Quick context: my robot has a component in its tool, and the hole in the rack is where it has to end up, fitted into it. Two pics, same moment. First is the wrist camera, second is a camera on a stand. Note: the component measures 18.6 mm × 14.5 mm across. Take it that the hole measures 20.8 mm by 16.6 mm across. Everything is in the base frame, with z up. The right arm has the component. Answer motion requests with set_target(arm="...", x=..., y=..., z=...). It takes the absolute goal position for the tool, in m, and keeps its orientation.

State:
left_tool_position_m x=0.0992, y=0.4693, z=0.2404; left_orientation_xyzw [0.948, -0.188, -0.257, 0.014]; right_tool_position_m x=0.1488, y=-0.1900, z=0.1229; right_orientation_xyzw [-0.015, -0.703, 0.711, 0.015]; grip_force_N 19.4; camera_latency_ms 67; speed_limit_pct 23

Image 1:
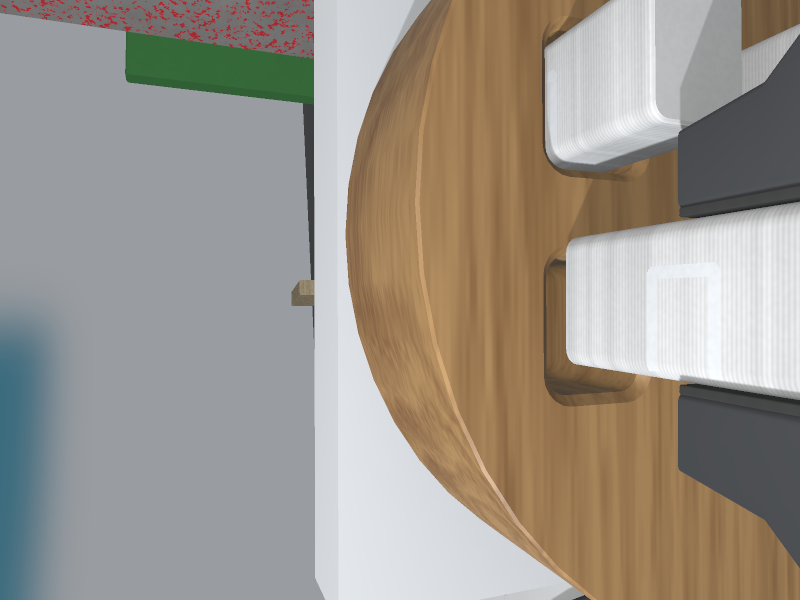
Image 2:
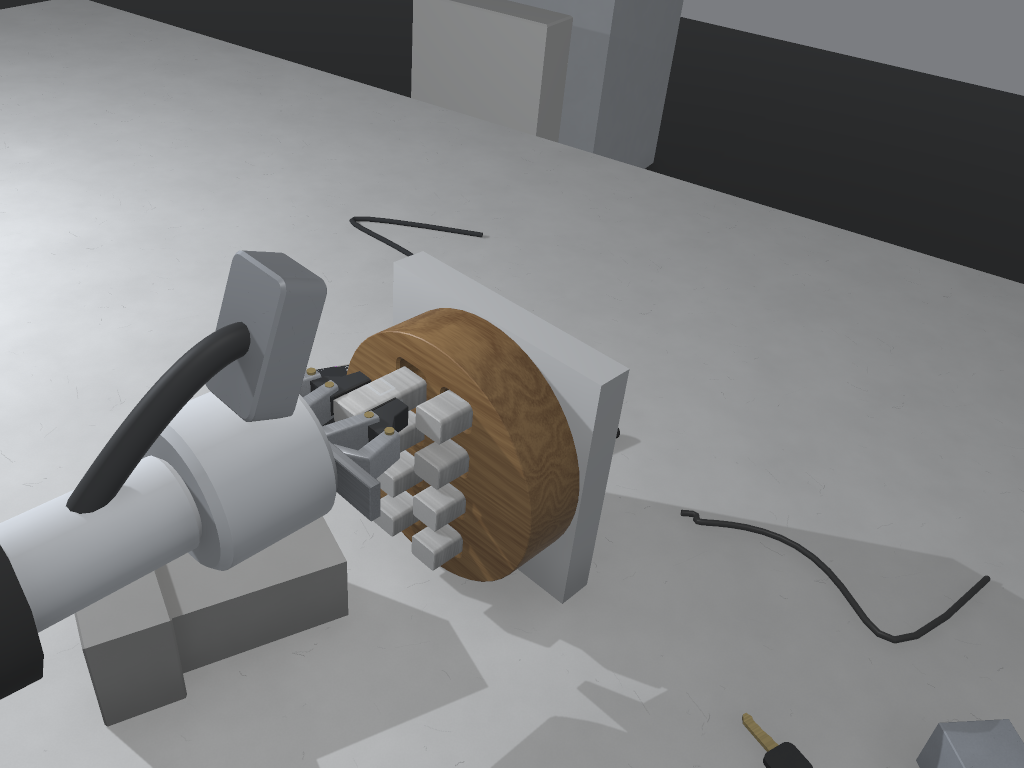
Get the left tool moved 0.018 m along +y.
set_target(arm="left", x=0.0992, y=0.4873, z=0.2404)
